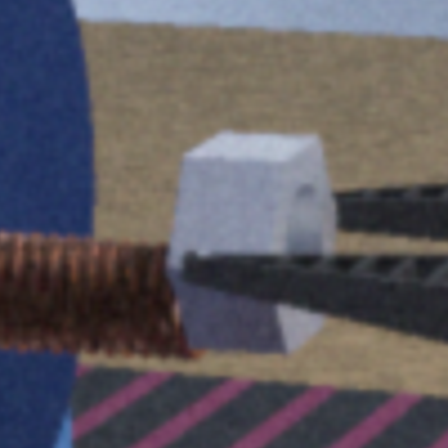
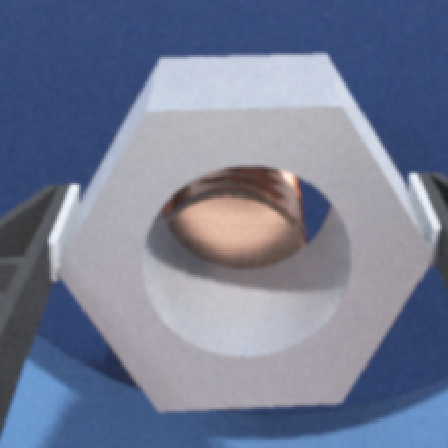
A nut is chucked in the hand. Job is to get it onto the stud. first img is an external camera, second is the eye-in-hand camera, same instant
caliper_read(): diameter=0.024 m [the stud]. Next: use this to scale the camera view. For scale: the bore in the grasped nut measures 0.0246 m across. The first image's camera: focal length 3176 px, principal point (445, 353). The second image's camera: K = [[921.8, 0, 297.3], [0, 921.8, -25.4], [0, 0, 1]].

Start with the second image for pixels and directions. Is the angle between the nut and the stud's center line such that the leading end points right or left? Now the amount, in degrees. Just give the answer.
0°
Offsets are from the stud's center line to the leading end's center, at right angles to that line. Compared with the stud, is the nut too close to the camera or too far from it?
Too close
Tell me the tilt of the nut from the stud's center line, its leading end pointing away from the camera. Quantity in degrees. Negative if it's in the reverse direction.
0
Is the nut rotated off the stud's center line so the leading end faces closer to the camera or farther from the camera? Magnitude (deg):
0°
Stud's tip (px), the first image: (201, 303)
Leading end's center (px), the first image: (205, 239)
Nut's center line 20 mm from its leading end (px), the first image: (302, 245)
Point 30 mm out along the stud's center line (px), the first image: (347, 312)
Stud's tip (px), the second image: (227, 268)
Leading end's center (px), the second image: (246, 188)
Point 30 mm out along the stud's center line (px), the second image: (224, 409)
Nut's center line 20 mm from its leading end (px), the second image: (247, 261)
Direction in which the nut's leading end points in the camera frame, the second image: [-0.06, -0.21, 0.98]
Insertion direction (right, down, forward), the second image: [-0.06, -0.21, 0.98]
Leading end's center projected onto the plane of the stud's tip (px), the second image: (246, 187)
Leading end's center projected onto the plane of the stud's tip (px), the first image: (204, 239)
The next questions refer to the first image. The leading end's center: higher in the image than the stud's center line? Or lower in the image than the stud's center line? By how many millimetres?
Higher, 12.4 mm
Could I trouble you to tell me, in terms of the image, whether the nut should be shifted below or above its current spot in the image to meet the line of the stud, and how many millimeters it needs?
Below, 12.4 mm
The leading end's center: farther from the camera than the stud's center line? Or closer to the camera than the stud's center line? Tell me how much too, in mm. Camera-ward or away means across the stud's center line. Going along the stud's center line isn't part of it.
Closer, 0.4 mm
